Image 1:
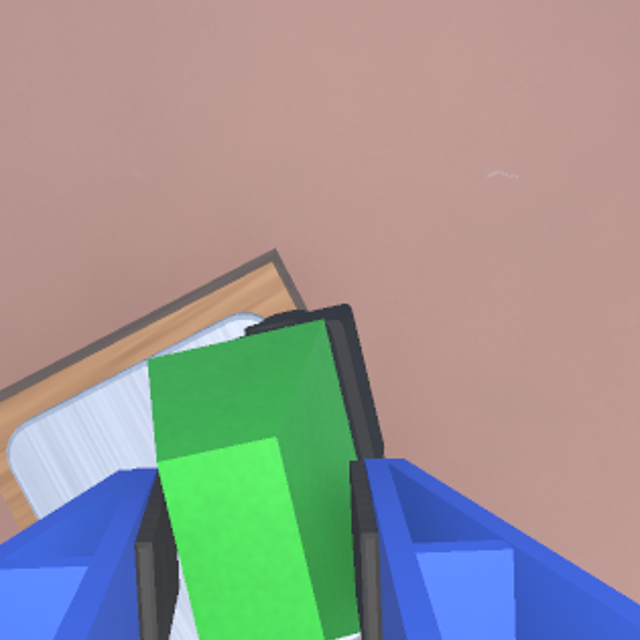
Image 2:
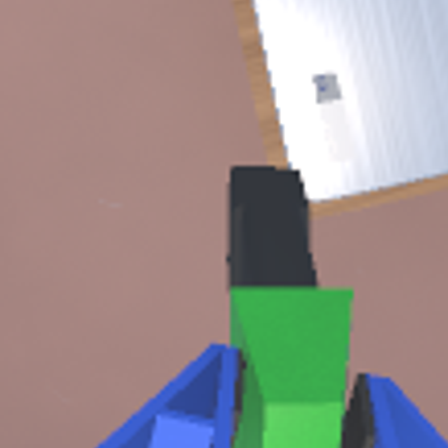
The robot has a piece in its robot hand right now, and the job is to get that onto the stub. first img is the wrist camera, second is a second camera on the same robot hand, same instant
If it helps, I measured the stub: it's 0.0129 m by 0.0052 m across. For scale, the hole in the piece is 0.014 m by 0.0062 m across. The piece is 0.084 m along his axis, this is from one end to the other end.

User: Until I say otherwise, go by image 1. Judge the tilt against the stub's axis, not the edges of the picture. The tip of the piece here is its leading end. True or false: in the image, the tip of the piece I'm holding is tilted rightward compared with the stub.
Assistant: True
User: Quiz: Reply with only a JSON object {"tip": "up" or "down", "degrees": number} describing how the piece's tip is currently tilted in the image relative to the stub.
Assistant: {"tip": "down", "degrees": 3.4}
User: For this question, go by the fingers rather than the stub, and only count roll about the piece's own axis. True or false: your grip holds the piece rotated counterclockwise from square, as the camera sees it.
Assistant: True
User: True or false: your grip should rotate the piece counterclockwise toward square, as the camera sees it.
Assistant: False
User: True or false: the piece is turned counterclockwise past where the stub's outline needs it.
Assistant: False
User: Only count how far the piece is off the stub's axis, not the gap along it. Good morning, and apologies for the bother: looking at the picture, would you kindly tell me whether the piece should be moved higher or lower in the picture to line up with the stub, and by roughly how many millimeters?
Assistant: Lower, by 19.3 mm
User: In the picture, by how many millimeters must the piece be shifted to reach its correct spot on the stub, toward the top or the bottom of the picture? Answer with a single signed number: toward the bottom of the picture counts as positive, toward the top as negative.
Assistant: +19.3 mm
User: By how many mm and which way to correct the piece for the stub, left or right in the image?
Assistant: 9.9 mm left
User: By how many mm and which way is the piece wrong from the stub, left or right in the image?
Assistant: 9.9 mm right
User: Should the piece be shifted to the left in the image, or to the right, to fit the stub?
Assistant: It should be shifted to the left.
